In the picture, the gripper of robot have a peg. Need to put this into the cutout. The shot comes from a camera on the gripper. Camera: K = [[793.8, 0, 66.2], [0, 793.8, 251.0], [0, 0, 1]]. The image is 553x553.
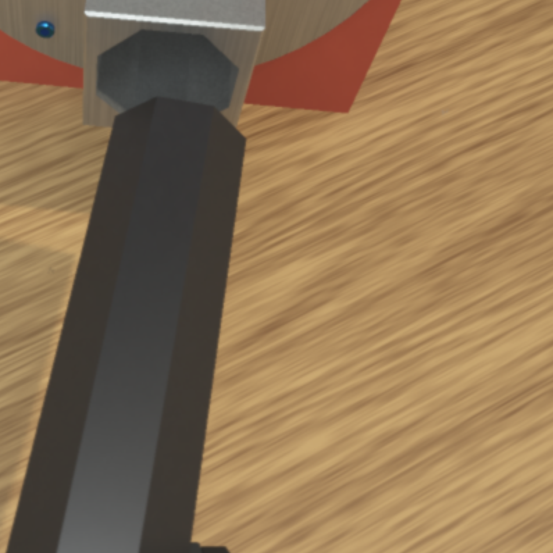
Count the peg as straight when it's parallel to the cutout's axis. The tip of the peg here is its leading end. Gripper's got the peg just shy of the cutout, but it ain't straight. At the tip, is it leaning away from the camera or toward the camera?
Away
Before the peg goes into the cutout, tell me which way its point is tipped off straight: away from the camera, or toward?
Away
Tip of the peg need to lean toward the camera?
Yes
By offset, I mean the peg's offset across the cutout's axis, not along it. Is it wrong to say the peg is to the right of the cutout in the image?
No
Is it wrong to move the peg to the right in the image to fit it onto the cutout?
Yes
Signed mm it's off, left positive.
-3 mm
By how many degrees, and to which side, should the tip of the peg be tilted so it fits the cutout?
5° to the left
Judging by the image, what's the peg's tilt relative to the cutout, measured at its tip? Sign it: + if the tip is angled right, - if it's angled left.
5°
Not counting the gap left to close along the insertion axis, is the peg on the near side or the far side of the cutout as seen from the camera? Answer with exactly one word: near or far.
far
